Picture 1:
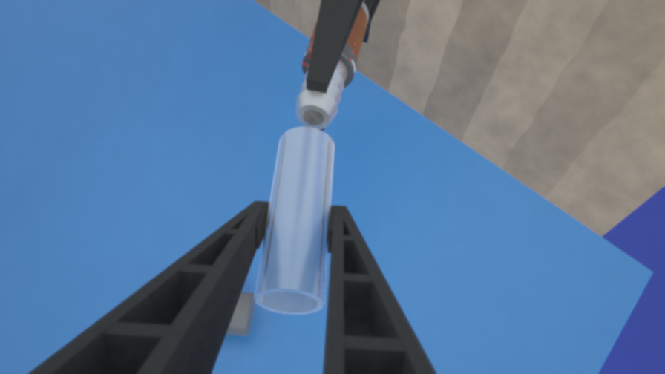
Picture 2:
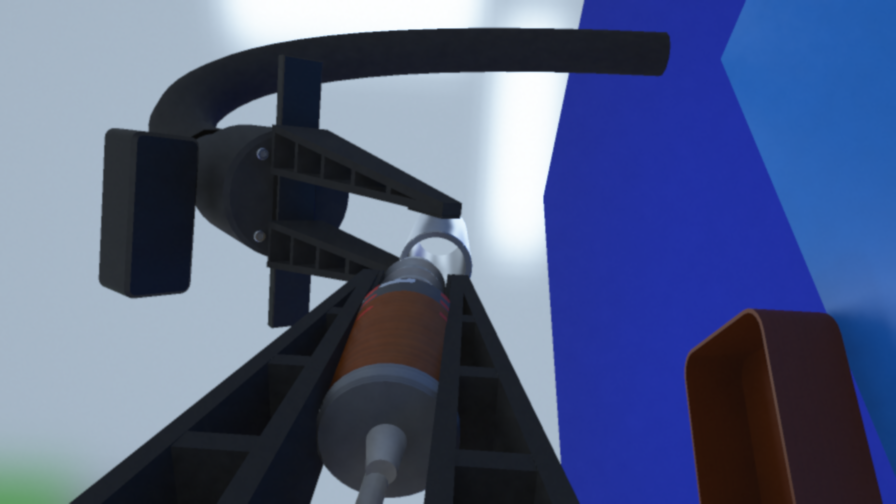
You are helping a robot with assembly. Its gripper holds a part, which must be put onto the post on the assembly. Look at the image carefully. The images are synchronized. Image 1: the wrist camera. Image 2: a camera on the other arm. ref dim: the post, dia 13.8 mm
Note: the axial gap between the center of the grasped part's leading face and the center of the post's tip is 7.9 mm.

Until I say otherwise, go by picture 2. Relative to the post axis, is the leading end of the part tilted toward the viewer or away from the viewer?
toward
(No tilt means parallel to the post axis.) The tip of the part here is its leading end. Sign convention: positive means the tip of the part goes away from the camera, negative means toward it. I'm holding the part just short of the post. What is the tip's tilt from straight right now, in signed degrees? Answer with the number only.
-8
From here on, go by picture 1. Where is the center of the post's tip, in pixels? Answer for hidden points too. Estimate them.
x=313, y=117
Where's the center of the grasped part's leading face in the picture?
x=306, y=144
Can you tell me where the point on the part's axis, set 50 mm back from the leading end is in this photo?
x=289, y=297
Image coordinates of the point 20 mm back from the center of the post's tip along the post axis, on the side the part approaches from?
x=298, y=166
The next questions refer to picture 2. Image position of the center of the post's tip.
x=415, y=279
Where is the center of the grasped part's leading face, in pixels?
x=435, y=267
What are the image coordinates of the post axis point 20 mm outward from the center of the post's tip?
x=420, y=250
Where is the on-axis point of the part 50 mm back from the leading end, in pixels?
x=439, y=234
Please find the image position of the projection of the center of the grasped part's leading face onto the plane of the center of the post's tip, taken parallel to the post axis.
x=434, y=279
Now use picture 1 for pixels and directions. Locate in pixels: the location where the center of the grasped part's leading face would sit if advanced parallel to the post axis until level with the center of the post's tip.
x=312, y=126
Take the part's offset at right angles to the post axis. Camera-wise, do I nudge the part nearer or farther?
nearer
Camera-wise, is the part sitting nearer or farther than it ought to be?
farther
